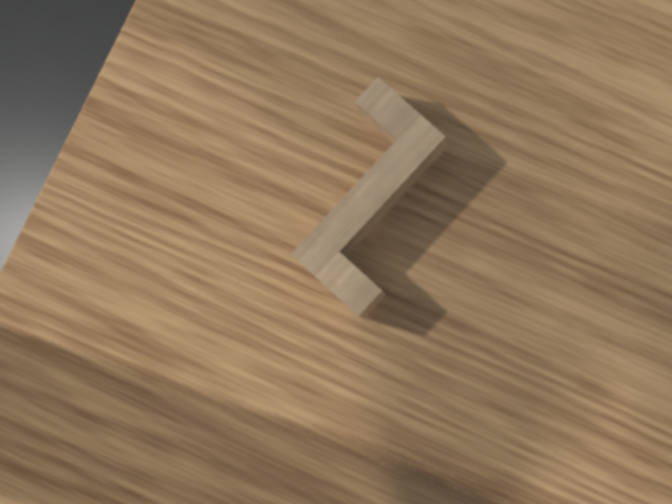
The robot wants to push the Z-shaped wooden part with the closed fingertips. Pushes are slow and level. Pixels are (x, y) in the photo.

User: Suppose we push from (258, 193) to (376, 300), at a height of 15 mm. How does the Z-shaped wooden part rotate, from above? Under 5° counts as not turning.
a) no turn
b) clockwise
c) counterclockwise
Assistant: c
